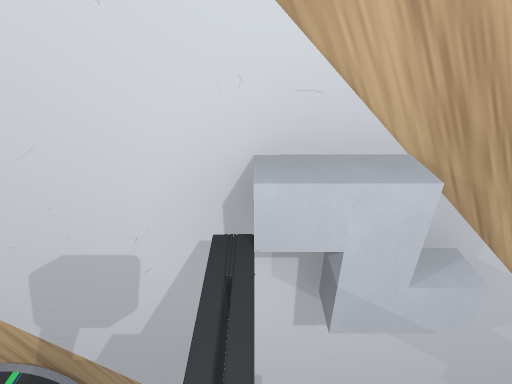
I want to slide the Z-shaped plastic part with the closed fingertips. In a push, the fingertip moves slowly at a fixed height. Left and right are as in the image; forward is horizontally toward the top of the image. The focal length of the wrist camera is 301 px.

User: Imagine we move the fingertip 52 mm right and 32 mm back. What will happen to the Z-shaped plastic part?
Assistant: It slides, and turns counterclockwise by about 30° (seen from above).
